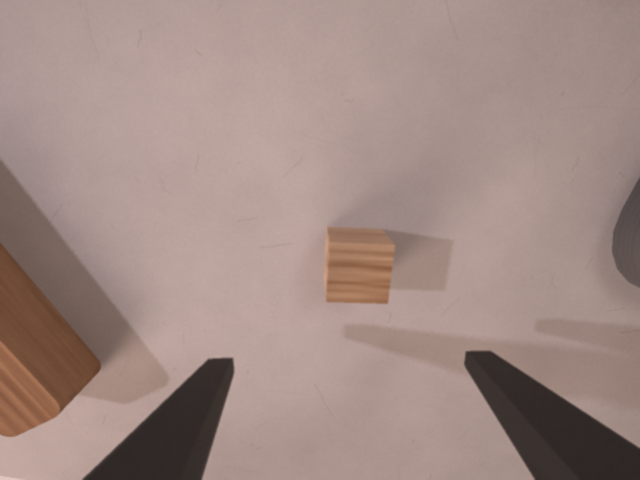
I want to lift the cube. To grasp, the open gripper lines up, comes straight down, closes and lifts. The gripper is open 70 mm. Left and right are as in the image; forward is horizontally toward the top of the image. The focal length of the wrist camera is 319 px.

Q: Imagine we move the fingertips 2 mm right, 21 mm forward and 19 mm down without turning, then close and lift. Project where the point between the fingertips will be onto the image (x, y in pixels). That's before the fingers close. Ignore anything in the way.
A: [352, 272]

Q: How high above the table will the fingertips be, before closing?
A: 14 mm

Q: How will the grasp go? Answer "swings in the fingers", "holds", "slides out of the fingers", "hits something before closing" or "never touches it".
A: holds

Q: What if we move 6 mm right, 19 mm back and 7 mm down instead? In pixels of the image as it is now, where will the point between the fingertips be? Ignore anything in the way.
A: [362, 395]

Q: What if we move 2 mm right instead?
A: [357, 360]

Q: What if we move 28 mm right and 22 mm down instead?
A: [419, 320]
